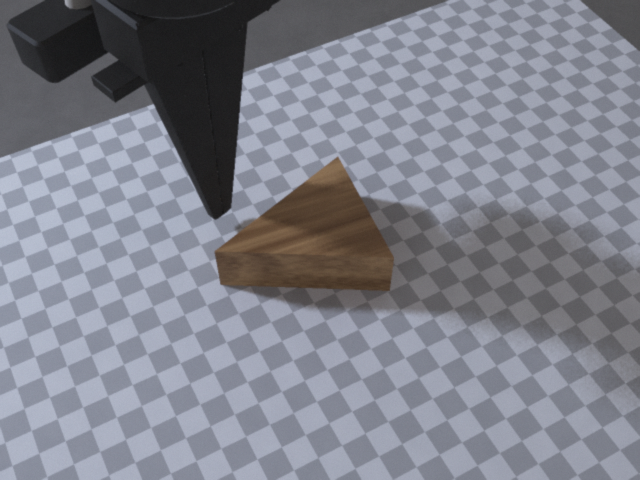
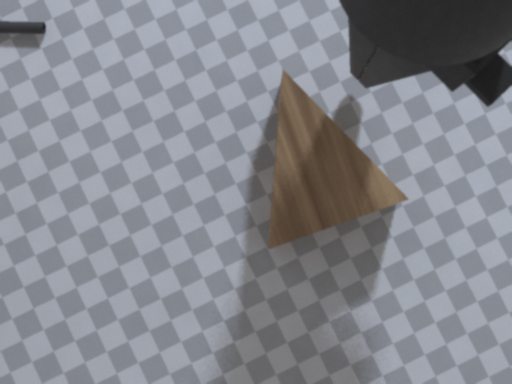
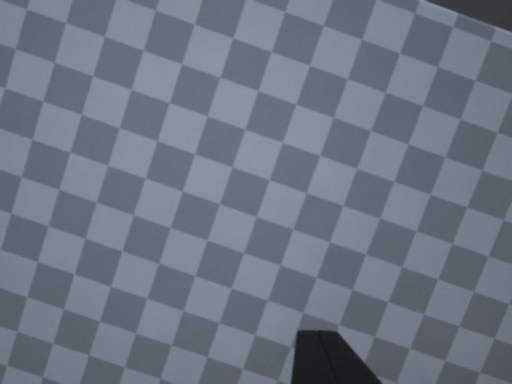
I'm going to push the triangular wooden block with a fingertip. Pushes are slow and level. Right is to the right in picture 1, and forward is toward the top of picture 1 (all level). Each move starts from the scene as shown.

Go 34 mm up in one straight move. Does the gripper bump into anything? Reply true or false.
false

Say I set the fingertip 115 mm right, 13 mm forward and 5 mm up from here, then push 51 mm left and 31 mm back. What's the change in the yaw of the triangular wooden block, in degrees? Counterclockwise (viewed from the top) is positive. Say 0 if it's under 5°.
0

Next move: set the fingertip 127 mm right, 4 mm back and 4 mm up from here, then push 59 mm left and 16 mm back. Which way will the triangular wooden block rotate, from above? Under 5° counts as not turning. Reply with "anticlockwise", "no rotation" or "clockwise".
no rotation

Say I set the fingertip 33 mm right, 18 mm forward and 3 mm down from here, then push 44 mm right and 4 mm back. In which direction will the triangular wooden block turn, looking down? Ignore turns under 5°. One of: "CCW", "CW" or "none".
CW

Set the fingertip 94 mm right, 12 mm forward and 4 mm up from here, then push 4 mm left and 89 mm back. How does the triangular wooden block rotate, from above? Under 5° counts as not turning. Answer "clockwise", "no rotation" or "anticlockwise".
clockwise

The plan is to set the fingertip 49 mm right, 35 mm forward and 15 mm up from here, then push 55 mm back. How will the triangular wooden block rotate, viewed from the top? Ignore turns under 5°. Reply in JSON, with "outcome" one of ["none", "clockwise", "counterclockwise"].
{"outcome": "none"}

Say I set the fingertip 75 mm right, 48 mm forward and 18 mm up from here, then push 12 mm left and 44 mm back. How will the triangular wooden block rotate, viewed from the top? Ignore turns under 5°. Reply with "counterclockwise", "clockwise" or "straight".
straight

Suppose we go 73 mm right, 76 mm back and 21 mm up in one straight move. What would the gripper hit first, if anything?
The triangular wooden block

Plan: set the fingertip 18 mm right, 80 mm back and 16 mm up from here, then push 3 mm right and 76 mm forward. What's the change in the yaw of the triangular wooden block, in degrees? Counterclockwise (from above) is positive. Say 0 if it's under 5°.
-48

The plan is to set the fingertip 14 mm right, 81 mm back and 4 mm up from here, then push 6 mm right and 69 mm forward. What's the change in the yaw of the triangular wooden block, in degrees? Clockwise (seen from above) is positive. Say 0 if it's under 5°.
42
